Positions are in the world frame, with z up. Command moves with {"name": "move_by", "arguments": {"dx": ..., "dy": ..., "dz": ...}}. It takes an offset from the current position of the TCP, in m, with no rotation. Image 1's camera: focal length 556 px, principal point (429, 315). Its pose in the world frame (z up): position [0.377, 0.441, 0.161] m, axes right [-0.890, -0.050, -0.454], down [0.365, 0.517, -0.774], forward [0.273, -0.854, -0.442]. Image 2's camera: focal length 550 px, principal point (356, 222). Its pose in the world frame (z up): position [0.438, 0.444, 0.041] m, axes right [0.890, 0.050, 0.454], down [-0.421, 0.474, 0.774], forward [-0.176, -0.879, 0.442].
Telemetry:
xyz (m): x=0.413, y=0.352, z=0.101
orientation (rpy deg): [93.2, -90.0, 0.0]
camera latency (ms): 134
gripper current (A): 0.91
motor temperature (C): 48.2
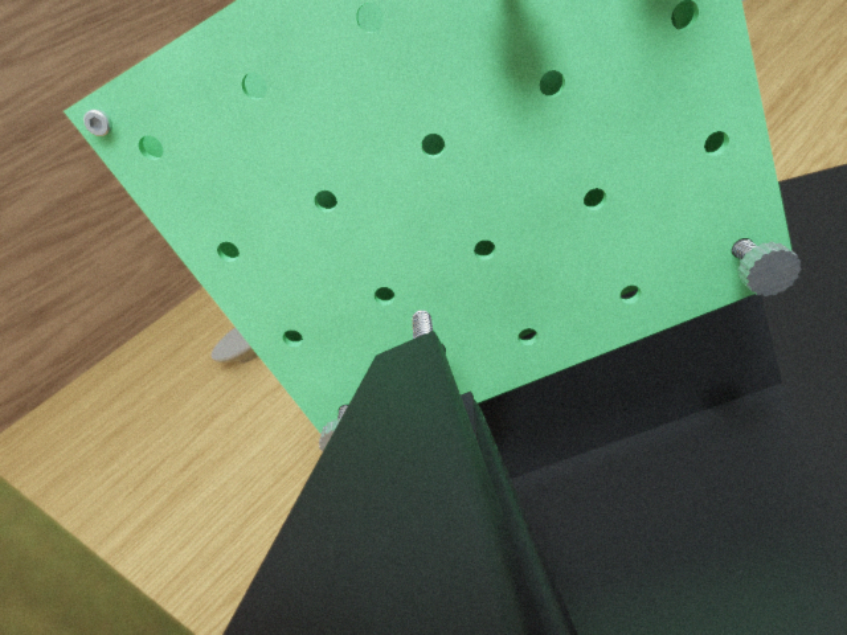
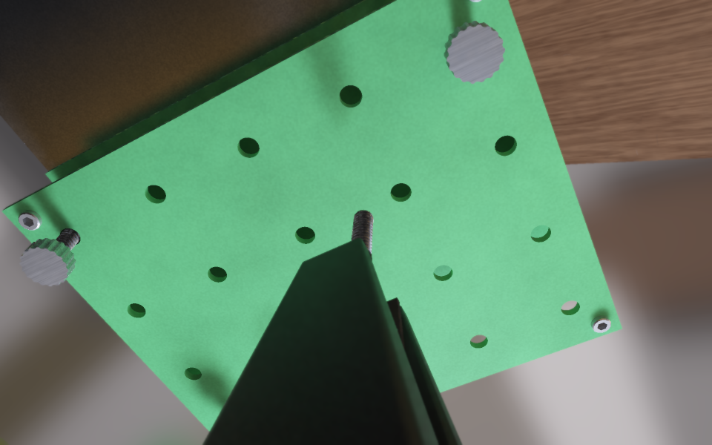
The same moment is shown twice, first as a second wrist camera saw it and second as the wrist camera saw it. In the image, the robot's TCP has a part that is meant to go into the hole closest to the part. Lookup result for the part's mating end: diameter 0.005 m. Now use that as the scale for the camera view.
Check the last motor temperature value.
48.2 C
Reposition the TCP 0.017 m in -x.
{"name": "move_by", "arguments": {"dx": -0.017, "dy": 0.000, "dz": 0.000}}
